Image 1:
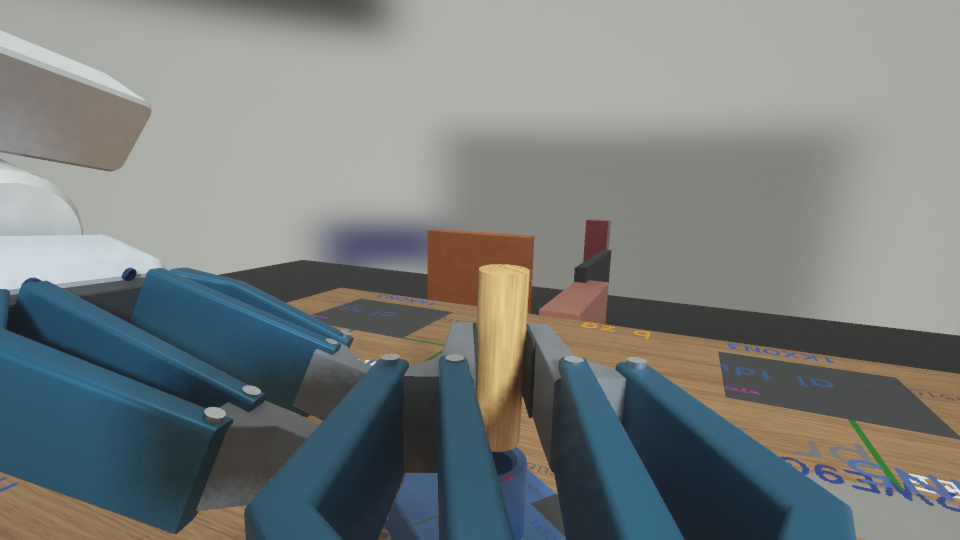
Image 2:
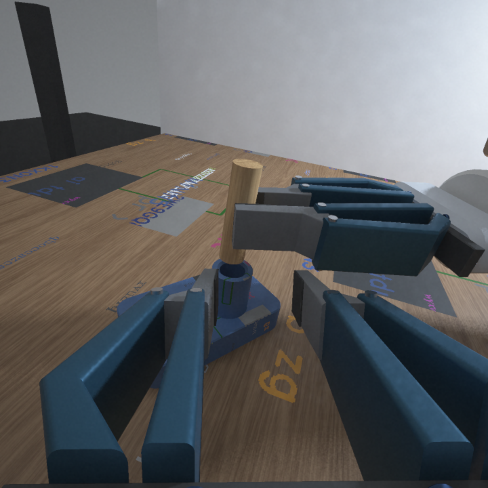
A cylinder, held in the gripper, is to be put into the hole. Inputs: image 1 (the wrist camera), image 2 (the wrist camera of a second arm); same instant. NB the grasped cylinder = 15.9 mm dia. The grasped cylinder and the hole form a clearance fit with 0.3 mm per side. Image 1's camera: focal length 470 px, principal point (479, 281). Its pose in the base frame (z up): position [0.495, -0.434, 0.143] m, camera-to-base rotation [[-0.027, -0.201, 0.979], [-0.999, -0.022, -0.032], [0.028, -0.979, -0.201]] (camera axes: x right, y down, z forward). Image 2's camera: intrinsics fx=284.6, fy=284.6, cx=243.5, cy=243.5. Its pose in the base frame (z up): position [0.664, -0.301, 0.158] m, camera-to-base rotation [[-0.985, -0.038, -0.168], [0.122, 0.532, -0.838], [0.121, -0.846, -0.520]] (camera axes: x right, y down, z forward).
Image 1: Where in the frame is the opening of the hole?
(489, 458)
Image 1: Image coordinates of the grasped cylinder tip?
(496, 437)
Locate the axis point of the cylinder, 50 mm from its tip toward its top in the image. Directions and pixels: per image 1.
(503, 297)
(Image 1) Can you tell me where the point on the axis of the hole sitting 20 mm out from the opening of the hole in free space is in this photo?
(490, 404)
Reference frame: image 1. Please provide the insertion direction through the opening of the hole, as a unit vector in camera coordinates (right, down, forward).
[-0.03, 0.98, 0.20]
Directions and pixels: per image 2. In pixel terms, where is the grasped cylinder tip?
(231, 256)
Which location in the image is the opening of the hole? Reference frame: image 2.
(232, 268)
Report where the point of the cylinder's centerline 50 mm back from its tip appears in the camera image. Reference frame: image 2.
(245, 179)
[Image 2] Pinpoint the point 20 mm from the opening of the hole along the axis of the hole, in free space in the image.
(236, 241)
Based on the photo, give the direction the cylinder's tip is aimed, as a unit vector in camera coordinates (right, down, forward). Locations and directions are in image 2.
[-0.16, 0.85, 0.51]
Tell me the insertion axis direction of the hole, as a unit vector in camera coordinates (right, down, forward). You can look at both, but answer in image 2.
[-0.12, 0.85, 0.52]
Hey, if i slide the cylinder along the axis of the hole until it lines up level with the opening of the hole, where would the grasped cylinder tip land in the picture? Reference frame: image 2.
(230, 265)
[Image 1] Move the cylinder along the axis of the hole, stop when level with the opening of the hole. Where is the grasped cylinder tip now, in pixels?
(495, 456)
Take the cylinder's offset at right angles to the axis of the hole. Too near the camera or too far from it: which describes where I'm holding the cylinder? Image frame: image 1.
Too far from it.
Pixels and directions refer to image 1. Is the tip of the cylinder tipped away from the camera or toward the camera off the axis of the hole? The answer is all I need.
away
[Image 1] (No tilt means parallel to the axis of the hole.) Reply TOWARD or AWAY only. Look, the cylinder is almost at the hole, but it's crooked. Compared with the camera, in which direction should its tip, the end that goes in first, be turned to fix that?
TOWARD
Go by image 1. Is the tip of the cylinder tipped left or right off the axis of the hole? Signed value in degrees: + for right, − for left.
0
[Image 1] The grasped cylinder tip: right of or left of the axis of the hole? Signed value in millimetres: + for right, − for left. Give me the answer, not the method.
2
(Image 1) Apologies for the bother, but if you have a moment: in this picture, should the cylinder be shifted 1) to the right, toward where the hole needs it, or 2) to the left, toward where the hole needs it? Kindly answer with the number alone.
2
